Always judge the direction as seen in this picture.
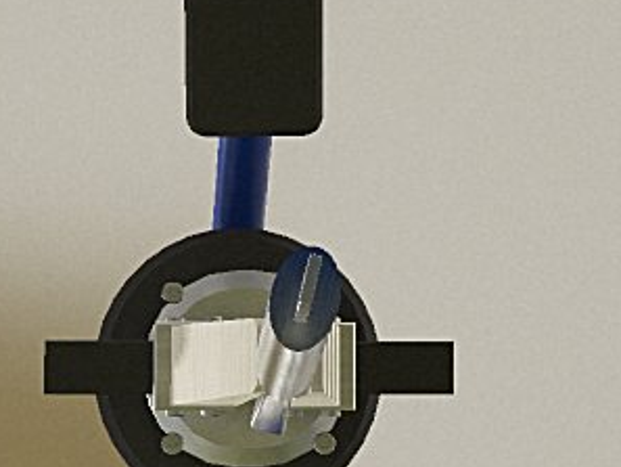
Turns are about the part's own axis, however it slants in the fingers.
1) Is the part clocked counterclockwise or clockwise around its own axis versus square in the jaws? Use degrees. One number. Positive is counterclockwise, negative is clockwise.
-14
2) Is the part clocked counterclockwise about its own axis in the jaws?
No
